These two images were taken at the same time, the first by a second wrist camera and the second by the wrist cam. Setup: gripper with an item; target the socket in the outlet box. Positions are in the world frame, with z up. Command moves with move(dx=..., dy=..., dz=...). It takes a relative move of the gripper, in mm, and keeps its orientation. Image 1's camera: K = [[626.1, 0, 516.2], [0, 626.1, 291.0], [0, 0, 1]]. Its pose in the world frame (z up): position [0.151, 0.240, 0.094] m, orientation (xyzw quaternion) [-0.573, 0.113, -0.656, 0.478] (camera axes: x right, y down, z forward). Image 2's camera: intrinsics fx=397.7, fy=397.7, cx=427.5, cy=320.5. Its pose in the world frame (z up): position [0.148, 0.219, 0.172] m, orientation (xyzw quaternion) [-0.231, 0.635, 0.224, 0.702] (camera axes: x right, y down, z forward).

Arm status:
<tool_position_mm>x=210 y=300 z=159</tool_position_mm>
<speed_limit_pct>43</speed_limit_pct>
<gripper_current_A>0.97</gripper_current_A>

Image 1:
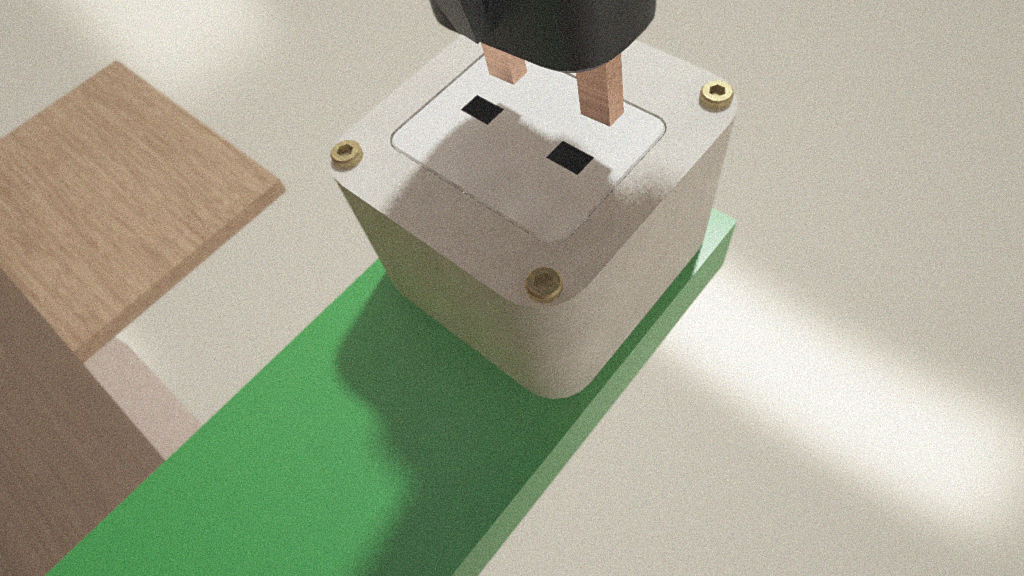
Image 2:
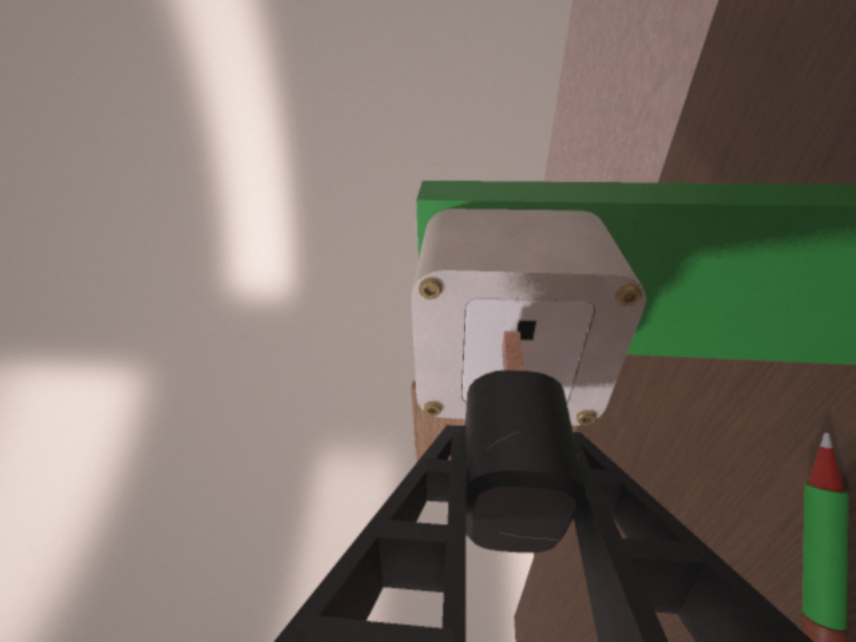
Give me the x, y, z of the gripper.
x=210 y=300 z=159

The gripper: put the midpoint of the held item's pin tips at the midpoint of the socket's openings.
move(dx=7, dy=3, dz=-5)

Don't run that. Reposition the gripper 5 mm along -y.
move(dx=0, dy=-5, dz=0)
